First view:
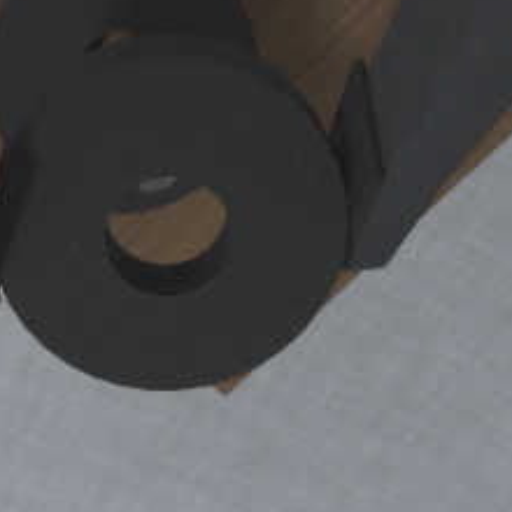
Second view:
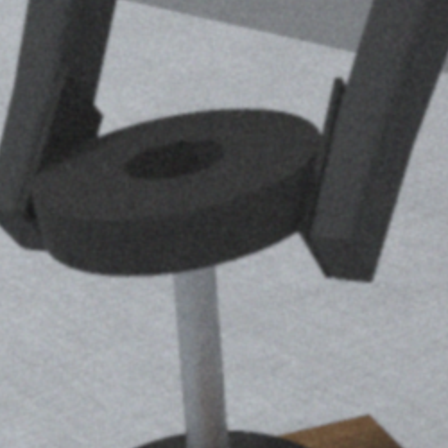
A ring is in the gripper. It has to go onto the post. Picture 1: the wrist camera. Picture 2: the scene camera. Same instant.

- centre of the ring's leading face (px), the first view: (166, 208)
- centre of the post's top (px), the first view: (153, 166)
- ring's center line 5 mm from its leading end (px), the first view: (167, 225)
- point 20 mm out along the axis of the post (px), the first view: (171, 220)
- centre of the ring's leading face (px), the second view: (185, 213)
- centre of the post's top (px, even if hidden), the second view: (193, 260)
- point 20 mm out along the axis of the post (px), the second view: (183, 137)
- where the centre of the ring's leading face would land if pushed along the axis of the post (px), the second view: (190, 266)
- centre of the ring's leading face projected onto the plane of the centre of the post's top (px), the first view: (158, 185)
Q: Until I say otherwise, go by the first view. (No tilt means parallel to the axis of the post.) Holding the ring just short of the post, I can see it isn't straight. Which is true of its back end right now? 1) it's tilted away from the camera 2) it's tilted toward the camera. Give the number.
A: 1
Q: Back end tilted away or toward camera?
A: away
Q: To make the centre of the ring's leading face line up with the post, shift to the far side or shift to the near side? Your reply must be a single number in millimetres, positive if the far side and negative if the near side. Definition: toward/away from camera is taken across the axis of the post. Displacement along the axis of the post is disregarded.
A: -2.6
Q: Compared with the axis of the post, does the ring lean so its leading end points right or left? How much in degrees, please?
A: 6° right
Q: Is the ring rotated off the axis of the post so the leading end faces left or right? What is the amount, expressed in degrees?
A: 6° right
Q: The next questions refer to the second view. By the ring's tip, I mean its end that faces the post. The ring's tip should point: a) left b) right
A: a
